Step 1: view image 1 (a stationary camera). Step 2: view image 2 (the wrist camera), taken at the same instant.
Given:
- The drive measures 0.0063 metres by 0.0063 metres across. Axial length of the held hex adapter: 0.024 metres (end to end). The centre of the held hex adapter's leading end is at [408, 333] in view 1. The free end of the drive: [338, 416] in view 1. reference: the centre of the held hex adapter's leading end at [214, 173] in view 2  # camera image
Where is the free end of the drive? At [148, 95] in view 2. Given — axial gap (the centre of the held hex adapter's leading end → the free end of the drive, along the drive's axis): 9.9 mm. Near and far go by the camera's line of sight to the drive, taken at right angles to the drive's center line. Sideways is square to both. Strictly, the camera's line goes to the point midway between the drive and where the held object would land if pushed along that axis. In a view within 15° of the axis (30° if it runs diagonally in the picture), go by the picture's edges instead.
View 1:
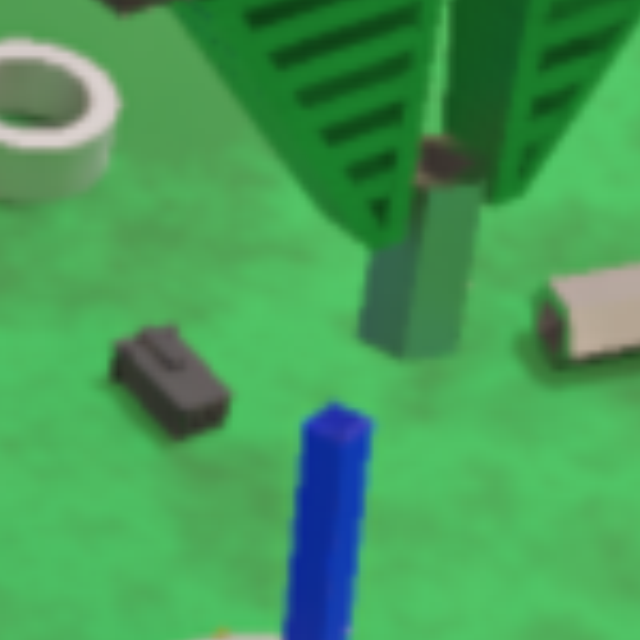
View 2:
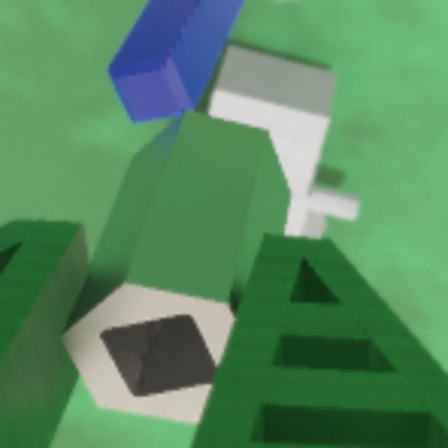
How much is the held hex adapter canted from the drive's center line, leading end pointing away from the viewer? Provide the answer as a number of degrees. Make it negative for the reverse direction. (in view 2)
3

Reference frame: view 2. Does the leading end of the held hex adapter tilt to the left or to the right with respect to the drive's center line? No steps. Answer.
left

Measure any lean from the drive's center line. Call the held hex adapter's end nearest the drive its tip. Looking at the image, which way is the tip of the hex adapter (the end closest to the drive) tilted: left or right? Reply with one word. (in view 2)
left

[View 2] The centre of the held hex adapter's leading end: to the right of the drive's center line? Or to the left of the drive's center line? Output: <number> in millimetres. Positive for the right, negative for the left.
8

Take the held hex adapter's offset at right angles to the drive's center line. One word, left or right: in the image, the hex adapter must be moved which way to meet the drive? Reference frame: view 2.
left

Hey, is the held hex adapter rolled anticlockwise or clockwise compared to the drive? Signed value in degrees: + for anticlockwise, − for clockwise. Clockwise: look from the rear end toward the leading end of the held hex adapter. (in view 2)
-1
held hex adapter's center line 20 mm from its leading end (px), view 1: [431, 187]
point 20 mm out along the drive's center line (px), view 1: [353, 277]
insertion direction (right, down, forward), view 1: [0.01, 0.78, 0.62]
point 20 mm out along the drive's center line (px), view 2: [79, 224]
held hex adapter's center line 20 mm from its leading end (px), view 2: [171, 323]
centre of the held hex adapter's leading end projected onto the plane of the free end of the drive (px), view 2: [238, 114]
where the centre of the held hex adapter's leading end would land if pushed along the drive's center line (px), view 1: [400, 401]

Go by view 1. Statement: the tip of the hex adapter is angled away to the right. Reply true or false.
false

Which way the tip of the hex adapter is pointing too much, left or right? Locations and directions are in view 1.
It points too much to the left.

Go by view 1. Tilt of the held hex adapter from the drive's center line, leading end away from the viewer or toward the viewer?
toward

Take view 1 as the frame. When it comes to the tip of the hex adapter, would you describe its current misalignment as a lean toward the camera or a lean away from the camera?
Toward

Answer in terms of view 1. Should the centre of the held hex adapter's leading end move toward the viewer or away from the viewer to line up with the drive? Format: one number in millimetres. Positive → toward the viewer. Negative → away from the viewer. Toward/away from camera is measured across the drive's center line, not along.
4

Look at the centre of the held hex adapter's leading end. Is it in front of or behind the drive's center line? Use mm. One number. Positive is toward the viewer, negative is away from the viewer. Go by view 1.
-4
